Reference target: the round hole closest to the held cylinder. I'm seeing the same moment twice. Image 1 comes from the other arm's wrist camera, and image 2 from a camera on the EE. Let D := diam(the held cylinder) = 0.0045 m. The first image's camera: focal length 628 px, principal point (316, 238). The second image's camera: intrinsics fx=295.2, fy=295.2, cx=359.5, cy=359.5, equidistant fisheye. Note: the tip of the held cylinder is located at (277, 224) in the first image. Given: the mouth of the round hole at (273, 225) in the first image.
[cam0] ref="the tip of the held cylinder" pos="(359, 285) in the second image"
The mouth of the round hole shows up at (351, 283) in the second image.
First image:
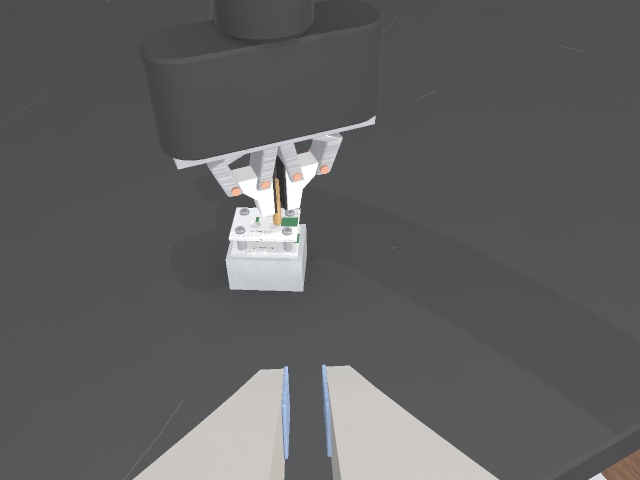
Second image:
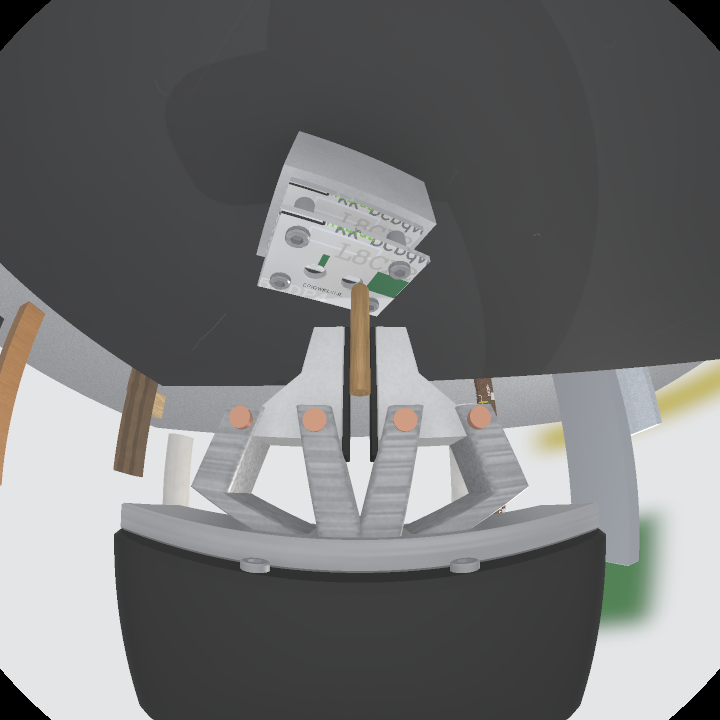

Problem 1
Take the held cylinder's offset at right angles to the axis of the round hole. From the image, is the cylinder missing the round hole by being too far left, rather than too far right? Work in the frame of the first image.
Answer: No
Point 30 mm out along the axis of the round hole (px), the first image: (269, 180)
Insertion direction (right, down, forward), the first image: [0.02, 0.76, 0.65]
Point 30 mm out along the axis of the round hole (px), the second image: (349, 394)
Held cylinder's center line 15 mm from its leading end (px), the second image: (359, 334)
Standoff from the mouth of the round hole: 0.2 mm
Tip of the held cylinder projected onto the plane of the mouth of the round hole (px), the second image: (359, 284)
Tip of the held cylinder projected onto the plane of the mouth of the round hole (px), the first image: (277, 224)
